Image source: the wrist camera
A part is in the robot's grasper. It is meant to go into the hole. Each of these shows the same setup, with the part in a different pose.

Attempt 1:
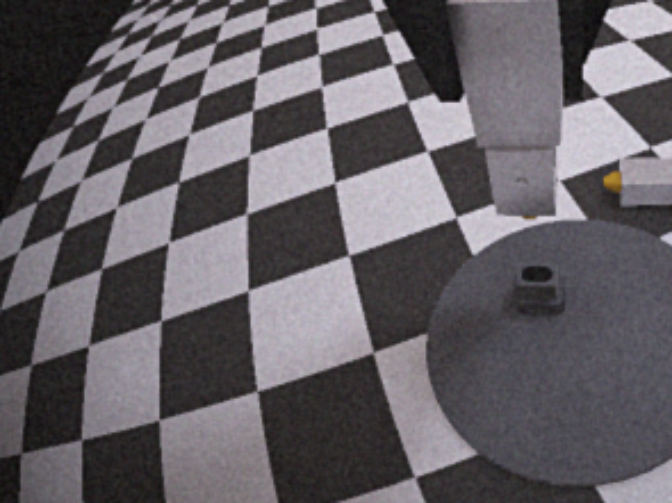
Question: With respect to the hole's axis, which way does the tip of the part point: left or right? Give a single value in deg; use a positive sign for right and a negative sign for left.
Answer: 0
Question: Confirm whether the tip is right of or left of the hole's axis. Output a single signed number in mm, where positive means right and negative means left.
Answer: 0.0
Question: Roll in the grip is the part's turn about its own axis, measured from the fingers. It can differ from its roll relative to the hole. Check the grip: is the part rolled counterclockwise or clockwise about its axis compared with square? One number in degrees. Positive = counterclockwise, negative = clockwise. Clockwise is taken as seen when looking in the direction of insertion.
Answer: 0
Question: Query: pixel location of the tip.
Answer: [529, 216]
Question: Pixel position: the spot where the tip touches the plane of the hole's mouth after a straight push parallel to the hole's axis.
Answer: [536, 273]
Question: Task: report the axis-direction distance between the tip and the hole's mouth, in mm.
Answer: 27.0 mm

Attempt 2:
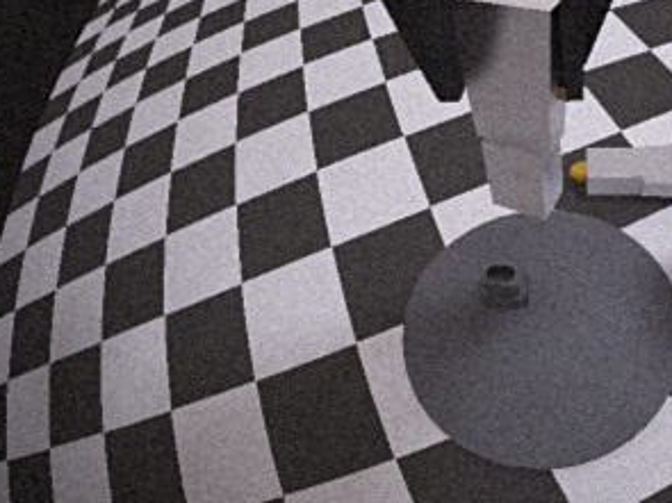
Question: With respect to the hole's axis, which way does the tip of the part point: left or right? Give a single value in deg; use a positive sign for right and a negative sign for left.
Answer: -2
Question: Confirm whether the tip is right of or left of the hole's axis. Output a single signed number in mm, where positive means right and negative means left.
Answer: 13.1
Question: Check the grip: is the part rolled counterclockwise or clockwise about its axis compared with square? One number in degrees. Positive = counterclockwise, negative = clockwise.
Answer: -21
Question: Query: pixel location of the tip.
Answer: [530, 213]
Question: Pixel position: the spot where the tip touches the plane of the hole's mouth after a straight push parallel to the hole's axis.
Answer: [540, 272]
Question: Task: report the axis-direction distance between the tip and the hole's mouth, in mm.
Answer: 35.6 mm

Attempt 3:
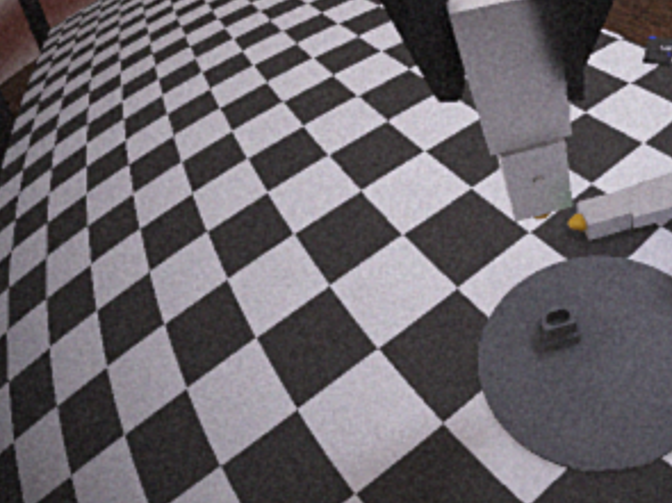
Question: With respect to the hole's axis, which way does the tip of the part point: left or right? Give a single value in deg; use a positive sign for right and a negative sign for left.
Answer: 3
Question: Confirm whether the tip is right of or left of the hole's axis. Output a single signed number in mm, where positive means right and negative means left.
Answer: -2.1
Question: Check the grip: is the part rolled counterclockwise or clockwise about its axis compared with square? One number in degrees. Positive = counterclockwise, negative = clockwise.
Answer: 18
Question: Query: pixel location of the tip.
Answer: [541, 216]
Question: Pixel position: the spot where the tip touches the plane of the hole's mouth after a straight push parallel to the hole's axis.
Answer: [554, 336]
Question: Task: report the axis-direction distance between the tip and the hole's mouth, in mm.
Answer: 68.8 mm

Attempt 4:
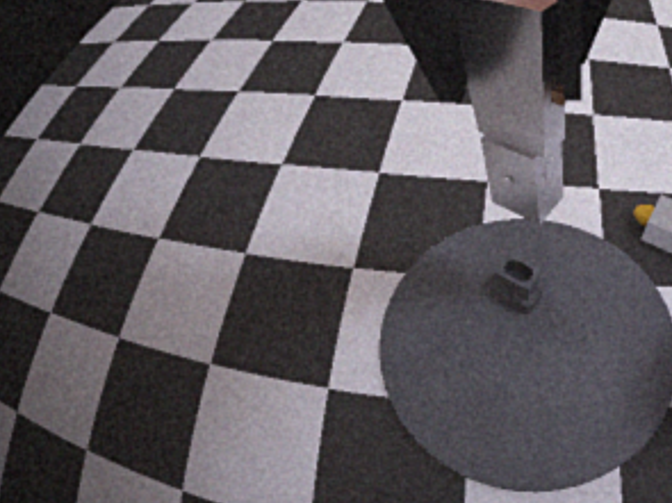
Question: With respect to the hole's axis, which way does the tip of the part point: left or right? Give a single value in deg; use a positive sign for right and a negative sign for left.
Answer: 9
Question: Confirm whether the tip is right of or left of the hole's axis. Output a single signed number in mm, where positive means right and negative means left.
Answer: 1.9
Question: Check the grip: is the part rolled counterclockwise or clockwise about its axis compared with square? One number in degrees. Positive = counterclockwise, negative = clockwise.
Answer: -30
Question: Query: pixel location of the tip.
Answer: [529, 216]
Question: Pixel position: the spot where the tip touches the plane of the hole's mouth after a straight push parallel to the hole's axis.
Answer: [524, 269]
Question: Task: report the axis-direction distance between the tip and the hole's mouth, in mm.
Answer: 28.7 mm

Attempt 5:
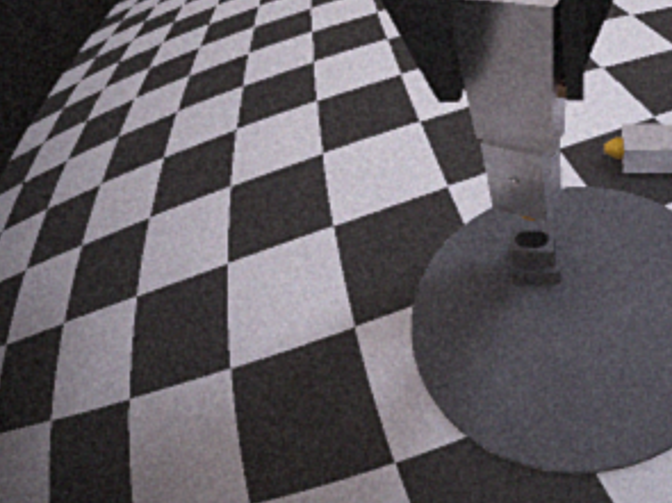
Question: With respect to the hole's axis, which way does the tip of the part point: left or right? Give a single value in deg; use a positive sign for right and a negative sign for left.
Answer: 0
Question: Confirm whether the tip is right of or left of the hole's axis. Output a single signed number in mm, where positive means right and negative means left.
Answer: 0.0
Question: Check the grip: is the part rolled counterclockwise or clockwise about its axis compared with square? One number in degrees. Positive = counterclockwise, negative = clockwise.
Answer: -17
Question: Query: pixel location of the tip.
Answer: [529, 216]
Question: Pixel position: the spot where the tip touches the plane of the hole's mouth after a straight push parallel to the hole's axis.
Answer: [532, 238]
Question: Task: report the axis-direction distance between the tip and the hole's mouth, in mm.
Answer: 9.2 mm

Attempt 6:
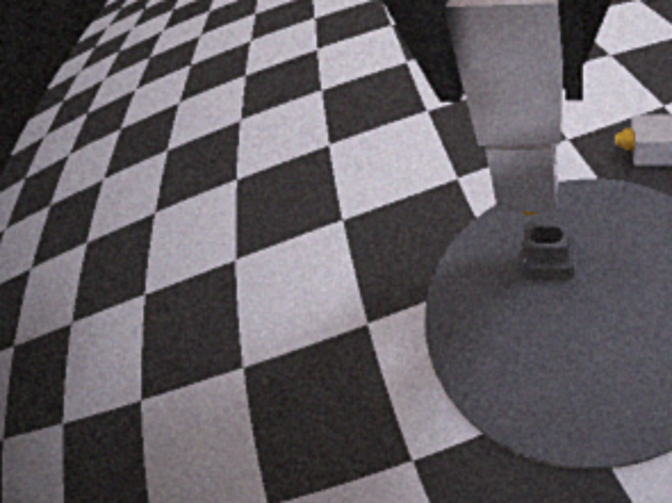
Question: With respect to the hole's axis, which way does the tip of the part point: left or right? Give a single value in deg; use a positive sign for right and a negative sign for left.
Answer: 0
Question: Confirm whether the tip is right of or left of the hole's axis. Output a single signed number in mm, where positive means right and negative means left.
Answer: -3.7
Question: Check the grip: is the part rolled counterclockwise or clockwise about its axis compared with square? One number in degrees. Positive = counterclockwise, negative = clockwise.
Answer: 0
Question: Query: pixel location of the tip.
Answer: [530, 211]
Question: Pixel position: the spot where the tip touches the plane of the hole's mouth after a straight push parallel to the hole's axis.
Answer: [532, 229]
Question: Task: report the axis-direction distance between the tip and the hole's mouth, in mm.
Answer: 8.2 mm

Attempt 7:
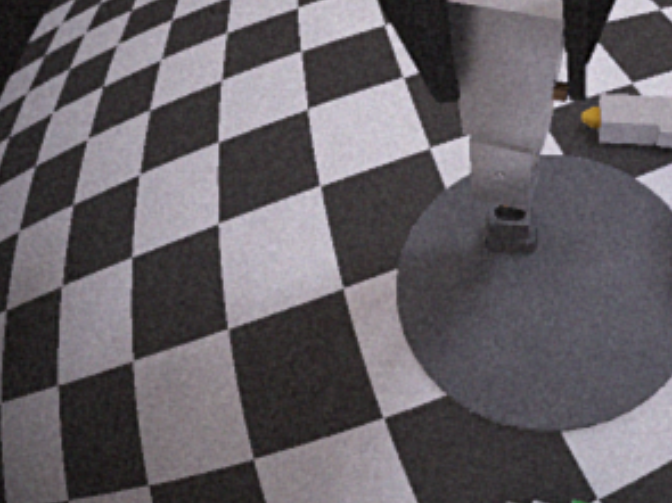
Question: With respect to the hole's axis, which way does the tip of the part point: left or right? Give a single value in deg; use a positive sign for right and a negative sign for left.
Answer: -4
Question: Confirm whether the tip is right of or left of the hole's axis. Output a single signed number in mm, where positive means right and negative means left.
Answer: -1.0
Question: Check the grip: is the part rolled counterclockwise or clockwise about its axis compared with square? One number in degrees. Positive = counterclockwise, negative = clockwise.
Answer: -10
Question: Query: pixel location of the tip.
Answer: [505, 203]
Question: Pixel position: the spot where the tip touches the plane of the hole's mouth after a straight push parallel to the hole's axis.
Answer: [508, 227]
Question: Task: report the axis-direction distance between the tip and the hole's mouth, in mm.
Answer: 12.6 mm
